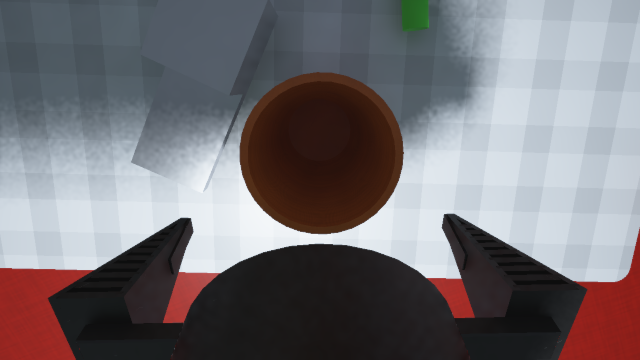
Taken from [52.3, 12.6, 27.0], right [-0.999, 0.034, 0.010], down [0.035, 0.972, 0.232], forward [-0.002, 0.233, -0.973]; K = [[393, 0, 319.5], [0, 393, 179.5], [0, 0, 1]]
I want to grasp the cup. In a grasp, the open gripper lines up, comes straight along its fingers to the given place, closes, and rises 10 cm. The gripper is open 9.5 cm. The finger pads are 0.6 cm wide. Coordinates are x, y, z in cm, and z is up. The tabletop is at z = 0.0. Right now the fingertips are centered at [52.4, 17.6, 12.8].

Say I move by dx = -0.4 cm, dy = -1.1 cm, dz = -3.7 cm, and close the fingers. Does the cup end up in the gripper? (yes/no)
yes

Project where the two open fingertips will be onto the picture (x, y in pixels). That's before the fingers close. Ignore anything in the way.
[222, 174] and [426, 171]

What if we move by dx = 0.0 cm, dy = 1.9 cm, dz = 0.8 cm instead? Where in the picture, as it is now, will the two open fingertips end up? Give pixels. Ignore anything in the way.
[191, 280] and [447, 276]
